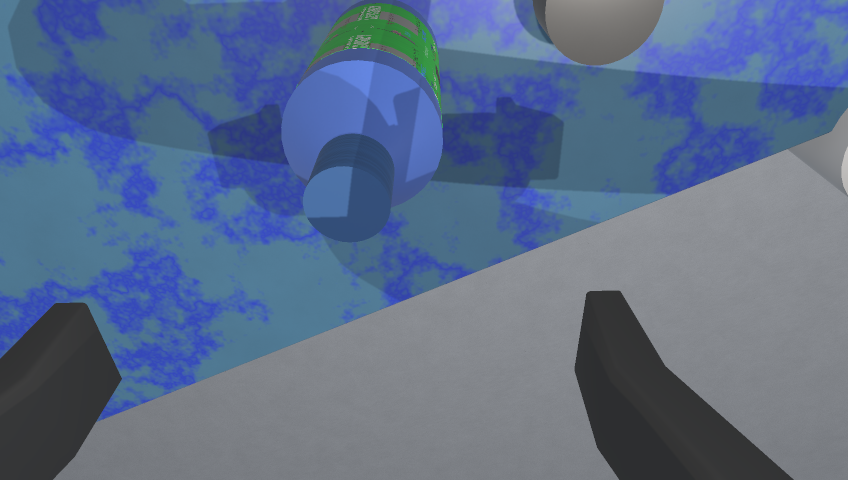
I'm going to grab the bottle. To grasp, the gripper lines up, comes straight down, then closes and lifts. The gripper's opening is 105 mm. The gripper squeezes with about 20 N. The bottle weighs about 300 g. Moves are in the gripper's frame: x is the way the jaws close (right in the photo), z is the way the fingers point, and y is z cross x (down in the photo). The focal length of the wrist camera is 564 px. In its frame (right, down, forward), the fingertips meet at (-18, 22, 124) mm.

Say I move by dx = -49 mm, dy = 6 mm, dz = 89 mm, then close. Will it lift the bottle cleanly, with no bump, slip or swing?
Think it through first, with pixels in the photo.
Open fingertips: (94, 186) and (383, 178)
Their height above the table: 144 mm
Way in: a finger hits the bottle at (387, 193).
Answer: No
